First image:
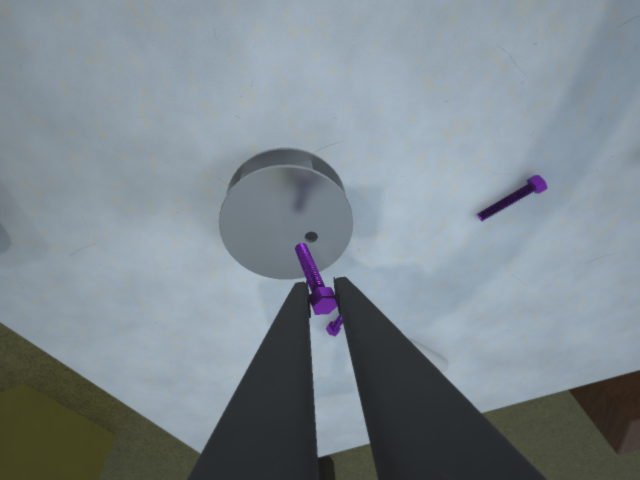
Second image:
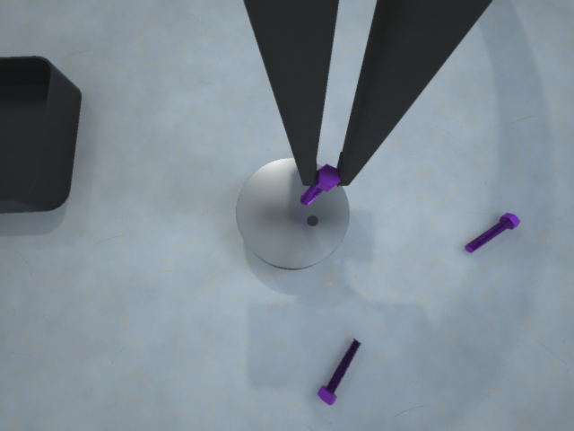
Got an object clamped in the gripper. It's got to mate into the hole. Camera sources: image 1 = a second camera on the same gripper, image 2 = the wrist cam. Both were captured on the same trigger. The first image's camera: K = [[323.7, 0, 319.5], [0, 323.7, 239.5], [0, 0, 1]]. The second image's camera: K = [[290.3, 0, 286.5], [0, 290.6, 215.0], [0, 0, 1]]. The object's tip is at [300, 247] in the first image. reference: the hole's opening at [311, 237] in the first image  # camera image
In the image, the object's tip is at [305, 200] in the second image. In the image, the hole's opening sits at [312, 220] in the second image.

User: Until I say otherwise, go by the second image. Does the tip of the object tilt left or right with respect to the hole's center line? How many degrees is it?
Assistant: 11° left
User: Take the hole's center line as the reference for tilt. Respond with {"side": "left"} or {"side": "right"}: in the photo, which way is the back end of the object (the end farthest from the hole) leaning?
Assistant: {"side": "right"}
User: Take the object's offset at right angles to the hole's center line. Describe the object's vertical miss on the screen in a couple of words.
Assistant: Too far up
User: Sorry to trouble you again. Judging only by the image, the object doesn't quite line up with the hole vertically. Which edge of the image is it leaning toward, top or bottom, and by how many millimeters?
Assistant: Top, 9.8 mm
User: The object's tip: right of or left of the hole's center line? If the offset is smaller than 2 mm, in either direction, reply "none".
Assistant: Left
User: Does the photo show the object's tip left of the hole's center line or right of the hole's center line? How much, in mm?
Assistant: 7.0 mm left
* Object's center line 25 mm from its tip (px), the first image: [311, 273]
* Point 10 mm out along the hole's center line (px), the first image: [312, 245]
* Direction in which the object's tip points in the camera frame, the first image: [-0.28, -0.54, 0.79]
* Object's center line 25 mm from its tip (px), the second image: [315, 189]
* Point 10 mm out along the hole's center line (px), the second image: [313, 217]
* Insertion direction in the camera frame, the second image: [0.00, 0.22, 0.97]
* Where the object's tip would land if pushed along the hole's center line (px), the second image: [303, 208]
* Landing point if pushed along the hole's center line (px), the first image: [299, 226]
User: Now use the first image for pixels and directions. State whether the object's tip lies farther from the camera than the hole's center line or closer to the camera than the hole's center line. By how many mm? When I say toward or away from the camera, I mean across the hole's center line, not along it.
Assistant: 9.6 mm closer
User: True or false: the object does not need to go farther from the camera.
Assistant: False
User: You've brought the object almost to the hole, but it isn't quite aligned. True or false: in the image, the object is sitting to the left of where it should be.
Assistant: True
